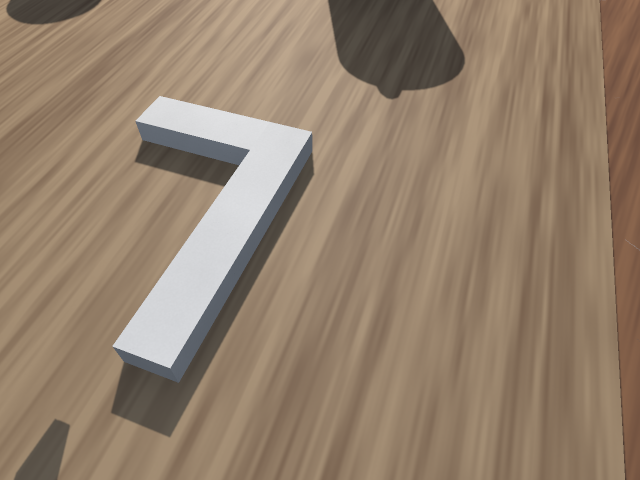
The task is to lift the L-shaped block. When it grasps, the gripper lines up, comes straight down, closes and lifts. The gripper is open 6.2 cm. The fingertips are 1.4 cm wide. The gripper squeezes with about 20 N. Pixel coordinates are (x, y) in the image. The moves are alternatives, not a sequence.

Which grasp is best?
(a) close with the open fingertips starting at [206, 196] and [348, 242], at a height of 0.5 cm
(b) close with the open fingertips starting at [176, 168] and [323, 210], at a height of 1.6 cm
(a)
